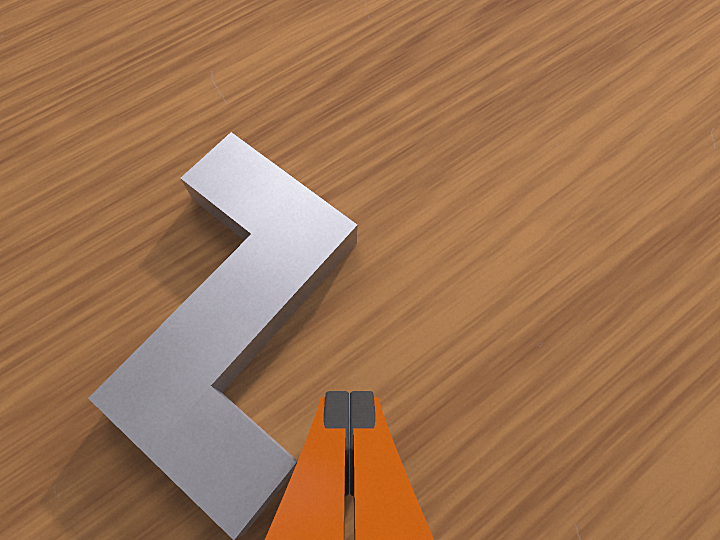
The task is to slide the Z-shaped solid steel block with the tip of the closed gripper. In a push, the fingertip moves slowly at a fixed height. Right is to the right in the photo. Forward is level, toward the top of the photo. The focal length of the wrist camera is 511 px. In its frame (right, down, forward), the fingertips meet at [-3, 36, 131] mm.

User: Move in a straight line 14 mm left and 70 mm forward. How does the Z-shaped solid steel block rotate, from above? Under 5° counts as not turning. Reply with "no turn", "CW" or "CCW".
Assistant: CCW

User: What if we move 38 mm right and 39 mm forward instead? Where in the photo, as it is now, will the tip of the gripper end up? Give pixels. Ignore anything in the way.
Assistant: [482, 272]

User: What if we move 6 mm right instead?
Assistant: [372, 411]

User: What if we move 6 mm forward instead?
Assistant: [349, 387]

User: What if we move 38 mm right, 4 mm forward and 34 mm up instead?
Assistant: [541, 373]
